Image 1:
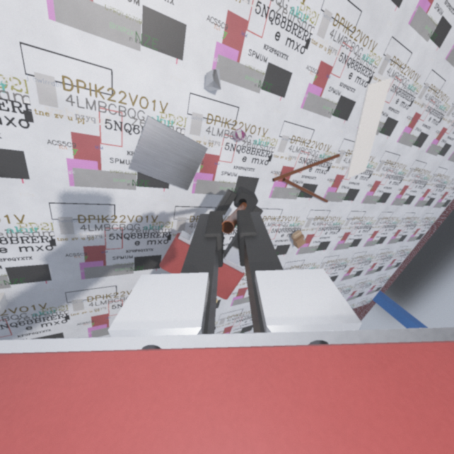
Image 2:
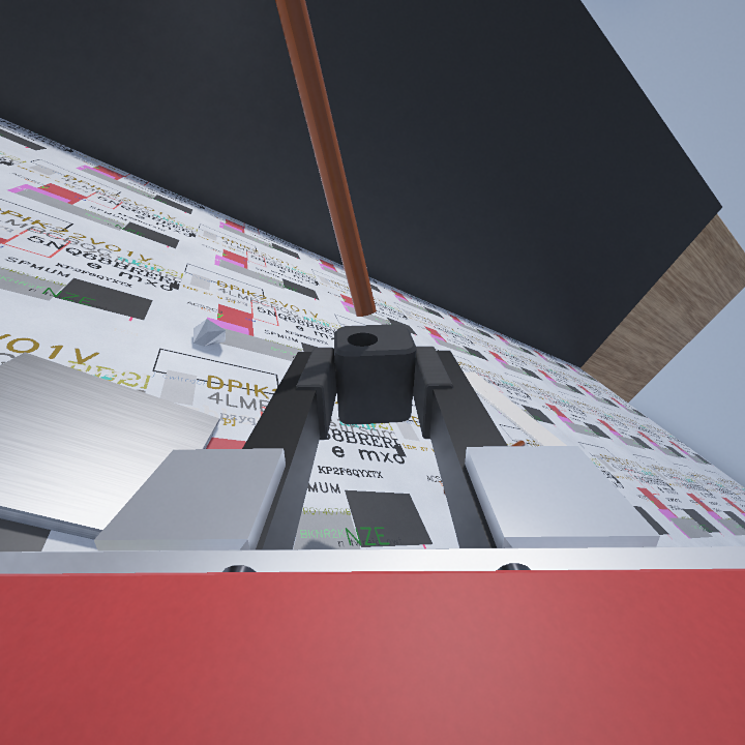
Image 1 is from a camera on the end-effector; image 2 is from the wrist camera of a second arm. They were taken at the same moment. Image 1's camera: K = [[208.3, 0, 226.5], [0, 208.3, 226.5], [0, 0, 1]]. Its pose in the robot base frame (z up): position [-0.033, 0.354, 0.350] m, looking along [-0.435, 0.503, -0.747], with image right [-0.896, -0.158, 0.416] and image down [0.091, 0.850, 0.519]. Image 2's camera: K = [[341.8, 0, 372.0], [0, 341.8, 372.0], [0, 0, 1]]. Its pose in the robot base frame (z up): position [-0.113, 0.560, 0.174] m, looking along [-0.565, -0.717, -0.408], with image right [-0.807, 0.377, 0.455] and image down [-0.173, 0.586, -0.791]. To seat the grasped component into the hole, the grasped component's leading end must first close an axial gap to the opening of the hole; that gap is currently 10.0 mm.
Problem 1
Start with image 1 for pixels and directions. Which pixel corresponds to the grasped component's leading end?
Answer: (244, 205)
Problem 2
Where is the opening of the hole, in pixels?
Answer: (242, 202)
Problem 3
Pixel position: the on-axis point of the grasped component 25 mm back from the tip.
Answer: (242, 206)
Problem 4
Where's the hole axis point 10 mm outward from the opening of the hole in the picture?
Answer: (243, 204)
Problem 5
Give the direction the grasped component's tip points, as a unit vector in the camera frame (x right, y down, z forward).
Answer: [0.13, -0.18, 0.98]
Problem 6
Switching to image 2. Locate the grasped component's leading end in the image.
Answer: (366, 313)
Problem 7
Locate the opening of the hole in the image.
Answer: (362, 339)
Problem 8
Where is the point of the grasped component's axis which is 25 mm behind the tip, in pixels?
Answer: (347, 237)
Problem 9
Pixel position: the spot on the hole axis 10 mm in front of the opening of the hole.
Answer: (362, 313)
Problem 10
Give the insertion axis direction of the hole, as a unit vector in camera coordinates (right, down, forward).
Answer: [0.00, 0.85, 0.52]
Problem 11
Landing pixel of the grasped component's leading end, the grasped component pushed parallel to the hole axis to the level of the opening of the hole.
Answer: (366, 339)
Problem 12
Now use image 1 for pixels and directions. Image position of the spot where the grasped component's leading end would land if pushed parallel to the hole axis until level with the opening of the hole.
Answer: (243, 202)
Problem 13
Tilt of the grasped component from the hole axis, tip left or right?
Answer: Right
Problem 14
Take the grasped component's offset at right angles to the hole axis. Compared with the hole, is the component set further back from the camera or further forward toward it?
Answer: Further back
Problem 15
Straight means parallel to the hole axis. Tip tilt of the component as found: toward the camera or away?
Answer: As found, the tip is tilted 14° away from the camera.
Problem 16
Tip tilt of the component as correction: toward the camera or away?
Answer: As correction, the tip should be tilted 14° toward the camera.
